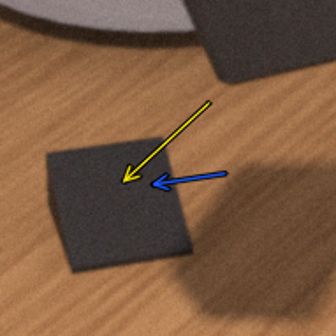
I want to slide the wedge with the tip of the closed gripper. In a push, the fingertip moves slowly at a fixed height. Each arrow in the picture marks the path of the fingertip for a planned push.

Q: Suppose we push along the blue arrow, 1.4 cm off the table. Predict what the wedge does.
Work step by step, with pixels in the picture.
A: The push goes from (225, 173) to (153, 184).
In the picture, it goes mostly left.
The center of mass is at (114, 202). Projected to the push's height, it's at (114, 189).
The push's line passes through the center of mass.
Pushing left, through the center of mass, slides it with almost no turn.
Answer: It slides along with almost no turn.
